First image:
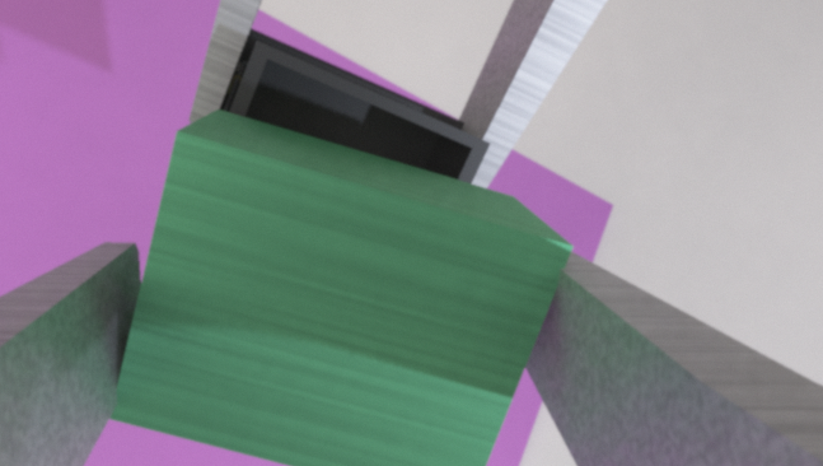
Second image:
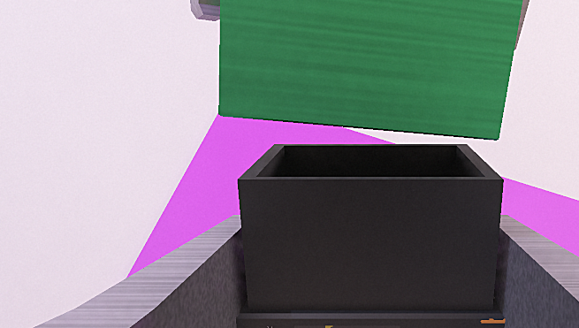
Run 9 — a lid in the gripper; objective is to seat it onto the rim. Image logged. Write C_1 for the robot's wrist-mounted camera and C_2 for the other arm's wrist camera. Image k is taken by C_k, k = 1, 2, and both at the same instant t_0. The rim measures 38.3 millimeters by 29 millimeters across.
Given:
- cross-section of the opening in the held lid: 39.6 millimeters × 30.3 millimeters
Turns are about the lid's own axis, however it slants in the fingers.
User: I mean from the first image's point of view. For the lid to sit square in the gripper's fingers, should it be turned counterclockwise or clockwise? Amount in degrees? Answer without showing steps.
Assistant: 16 degrees counterclockwise
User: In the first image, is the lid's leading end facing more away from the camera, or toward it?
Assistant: away
